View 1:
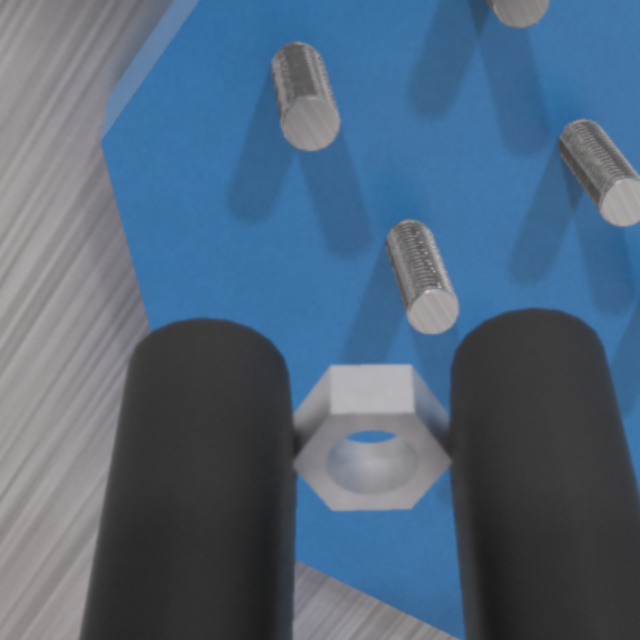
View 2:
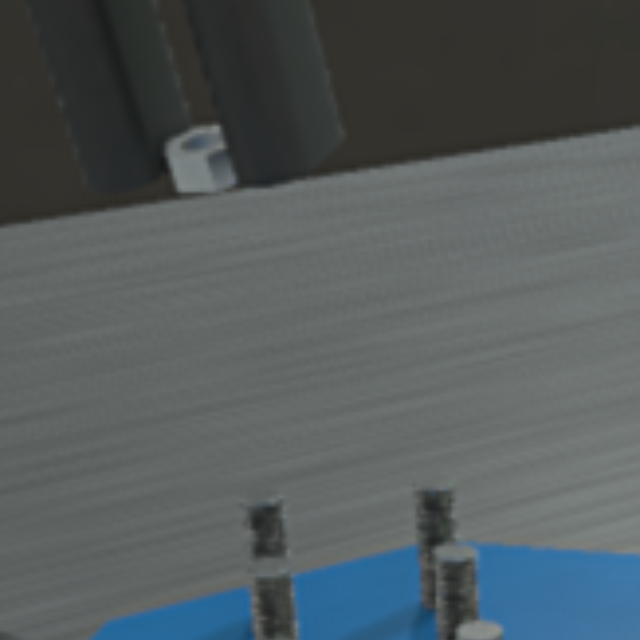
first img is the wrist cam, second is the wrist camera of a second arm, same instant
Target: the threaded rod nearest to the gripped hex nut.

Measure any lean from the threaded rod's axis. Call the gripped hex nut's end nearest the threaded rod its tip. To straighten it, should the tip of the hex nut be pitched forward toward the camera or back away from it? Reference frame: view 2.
The tip should be pitched forward toward the camera.
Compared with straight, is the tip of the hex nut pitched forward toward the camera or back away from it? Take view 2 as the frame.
The tip is pitched back away from the camera.
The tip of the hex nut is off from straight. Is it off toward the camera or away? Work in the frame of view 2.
away
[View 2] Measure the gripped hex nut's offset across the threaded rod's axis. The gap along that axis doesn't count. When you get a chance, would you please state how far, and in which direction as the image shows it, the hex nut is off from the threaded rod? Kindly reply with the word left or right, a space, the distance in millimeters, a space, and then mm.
left 2.2 mm
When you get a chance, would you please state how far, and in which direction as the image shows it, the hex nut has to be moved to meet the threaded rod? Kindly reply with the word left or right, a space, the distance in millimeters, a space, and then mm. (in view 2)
right 2.2 mm
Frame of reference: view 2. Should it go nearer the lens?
No
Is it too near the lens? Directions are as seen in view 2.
Yes
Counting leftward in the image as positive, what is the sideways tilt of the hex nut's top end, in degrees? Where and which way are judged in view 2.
10°
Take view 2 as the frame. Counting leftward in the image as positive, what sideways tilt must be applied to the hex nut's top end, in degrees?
-10°
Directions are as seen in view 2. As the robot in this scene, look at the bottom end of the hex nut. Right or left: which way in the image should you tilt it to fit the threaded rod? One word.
left
